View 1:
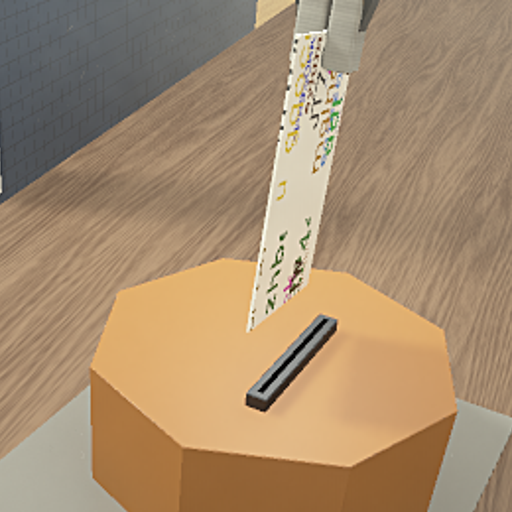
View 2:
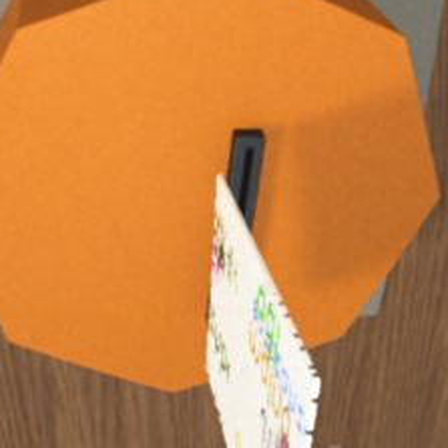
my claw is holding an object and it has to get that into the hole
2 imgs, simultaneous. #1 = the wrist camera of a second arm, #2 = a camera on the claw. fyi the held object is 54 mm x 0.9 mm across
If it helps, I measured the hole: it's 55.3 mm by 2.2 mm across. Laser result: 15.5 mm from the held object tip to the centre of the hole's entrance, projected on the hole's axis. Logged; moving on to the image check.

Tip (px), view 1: (279, 306)
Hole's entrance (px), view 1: (295, 353)
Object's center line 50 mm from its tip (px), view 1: (306, 156)
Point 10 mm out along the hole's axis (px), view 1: (298, 328)
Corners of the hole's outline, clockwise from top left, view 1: (323, 318), (328, 320), (263, 393), (257, 391)
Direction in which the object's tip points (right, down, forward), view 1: [-0.14, 0.84, 0.52]
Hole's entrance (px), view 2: (236, 240)
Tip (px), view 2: (213, 275)
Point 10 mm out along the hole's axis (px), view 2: (243, 262)
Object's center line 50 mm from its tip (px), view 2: (254, 391)
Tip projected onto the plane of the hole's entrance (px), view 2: (204, 240)
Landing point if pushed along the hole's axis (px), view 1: (273, 345)

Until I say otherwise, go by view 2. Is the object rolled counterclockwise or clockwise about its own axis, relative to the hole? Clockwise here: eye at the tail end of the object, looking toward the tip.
Counterclockwise

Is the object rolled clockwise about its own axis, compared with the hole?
No

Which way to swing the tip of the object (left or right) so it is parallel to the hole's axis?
Right

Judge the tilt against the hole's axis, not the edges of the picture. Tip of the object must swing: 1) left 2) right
2

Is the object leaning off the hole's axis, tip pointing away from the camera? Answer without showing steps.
Yes

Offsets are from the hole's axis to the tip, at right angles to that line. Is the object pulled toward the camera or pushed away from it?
pulled

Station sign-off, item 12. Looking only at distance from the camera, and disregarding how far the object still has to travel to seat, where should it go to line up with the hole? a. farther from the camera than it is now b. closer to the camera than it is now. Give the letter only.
a

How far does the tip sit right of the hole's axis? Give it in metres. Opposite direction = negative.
-0.0078

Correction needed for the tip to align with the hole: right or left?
Right
